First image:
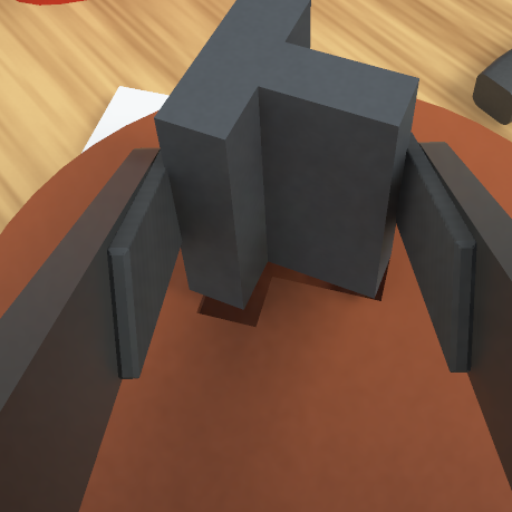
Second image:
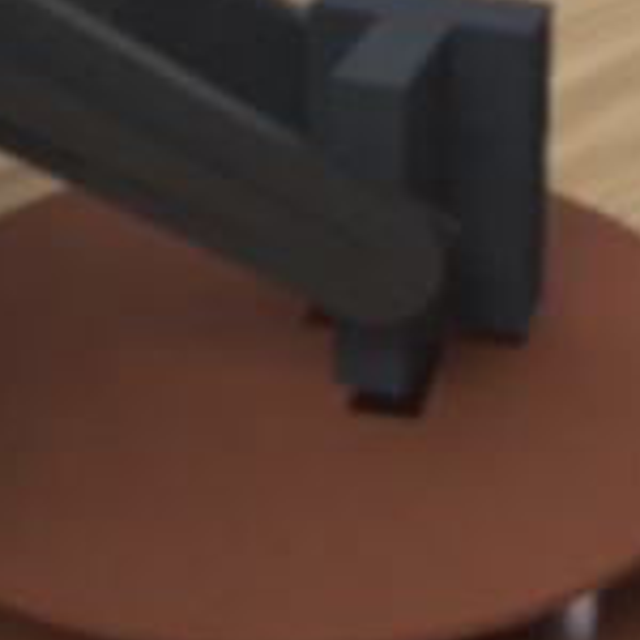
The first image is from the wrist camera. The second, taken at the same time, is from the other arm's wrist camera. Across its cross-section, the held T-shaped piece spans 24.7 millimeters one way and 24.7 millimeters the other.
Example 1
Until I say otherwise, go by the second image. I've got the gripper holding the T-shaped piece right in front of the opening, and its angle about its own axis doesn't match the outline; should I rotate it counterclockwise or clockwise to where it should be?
Rotate it 7° counterclockwise.
